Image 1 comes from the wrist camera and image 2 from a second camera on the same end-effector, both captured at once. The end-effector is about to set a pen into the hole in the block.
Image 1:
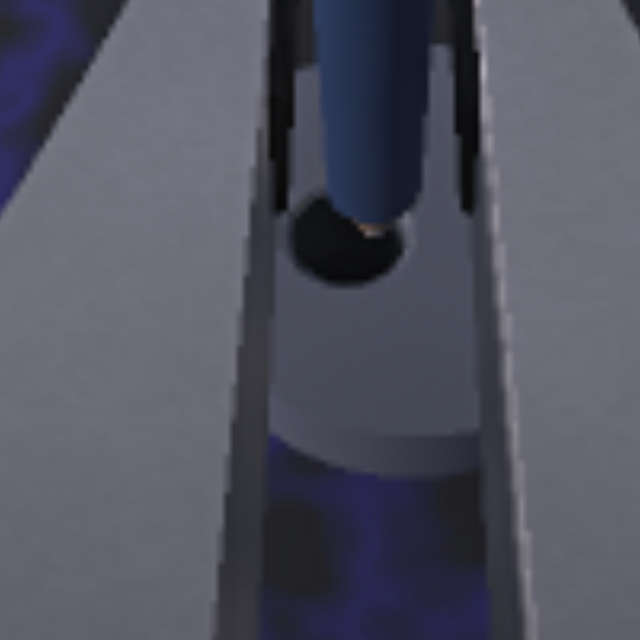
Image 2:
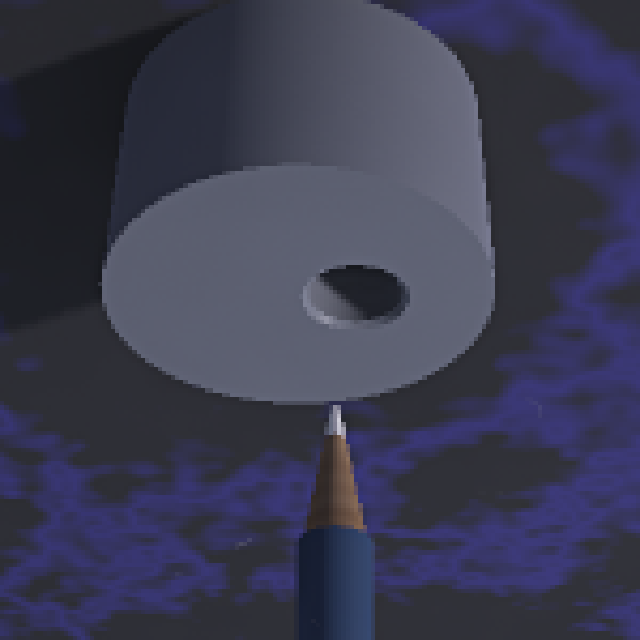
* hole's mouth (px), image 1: [348, 235]
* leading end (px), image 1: [374, 234]
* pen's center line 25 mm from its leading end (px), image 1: [374, 164]
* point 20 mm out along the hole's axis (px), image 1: [346, 186]
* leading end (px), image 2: [334, 407]
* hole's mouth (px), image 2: [355, 298]
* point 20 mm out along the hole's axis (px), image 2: [356, 422]
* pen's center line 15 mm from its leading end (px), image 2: [334, 517]
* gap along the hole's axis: 21.9 mm
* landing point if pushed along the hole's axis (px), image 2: [334, 268]
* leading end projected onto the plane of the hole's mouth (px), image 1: [374, 284]

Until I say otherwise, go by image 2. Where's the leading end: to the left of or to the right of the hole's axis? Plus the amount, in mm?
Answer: 2.7 mm left

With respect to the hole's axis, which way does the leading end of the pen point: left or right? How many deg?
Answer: 0 degrees

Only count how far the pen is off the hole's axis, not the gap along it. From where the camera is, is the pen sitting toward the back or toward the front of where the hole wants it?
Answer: front

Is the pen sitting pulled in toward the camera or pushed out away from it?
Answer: Pulled in toward the camera, 6.4 mm.
